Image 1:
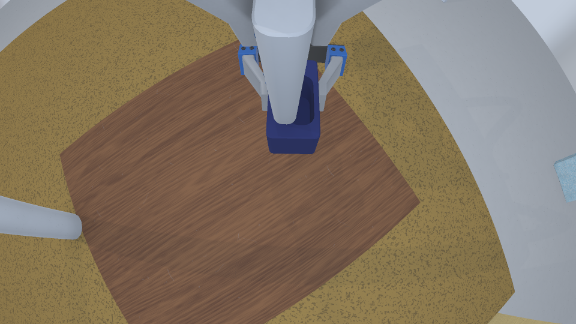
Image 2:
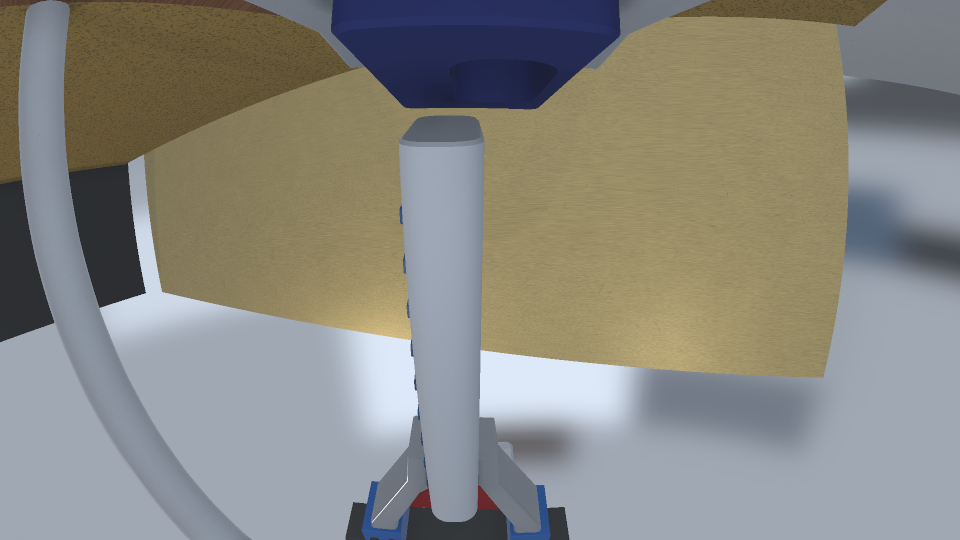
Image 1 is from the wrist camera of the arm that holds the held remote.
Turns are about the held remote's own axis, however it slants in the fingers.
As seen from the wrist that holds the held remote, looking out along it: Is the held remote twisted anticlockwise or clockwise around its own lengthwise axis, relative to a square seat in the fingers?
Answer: clockwise
